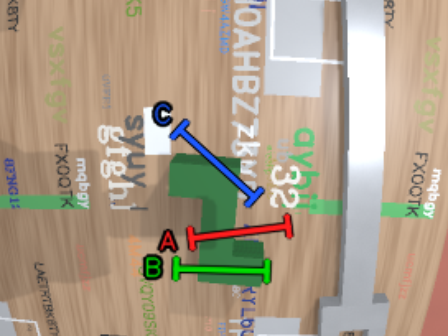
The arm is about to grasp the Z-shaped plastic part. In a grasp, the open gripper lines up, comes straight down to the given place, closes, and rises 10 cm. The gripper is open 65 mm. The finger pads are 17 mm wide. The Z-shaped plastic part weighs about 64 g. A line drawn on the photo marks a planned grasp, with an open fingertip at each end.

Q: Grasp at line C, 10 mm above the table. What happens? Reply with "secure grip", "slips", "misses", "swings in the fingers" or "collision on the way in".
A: slips
